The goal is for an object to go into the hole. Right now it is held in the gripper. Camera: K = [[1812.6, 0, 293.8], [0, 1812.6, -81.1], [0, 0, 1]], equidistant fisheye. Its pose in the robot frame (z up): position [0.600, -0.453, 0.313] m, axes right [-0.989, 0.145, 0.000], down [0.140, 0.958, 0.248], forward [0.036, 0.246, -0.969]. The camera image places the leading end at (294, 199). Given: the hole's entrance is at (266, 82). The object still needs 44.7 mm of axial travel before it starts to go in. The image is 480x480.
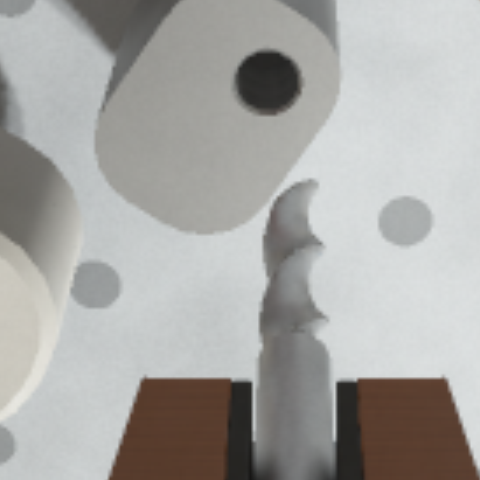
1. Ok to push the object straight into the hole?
Not yet. Move the object 4 mm left. Then slide it straight in.
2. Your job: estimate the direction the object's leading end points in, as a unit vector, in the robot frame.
[0.00, 0.00, -1.00]
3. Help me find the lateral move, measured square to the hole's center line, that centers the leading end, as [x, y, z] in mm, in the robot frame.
[4.1, -1.0, 0.0]
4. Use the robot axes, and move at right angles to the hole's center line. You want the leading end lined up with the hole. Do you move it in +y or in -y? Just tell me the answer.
-y
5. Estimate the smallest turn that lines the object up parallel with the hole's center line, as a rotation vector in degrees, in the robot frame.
[0, 0, 0]
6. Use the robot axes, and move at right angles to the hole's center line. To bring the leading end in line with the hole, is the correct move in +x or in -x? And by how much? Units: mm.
+x, 4 mm
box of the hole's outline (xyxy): [234, 52, 298, 111]
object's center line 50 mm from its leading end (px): (294, 385)
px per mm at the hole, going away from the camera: 6.1
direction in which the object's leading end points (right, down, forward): [0.00, -0.25, 0.97]
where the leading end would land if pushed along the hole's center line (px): (294, 84)
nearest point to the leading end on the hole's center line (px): (261, 196)
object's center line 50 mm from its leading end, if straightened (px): (294, 385)
